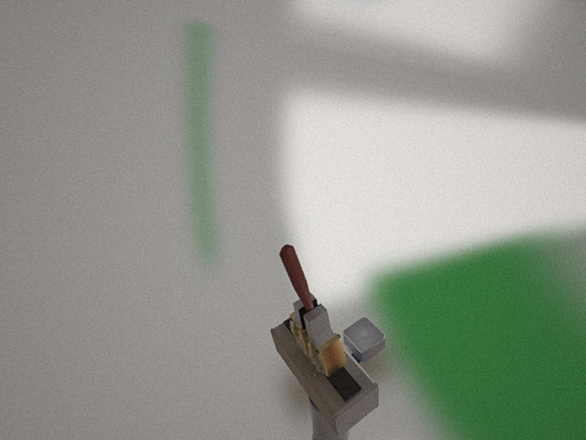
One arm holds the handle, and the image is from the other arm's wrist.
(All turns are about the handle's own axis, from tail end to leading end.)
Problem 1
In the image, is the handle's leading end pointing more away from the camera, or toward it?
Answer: Toward
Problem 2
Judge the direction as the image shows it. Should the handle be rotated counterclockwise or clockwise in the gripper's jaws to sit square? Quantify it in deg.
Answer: 17 degrees clockwise
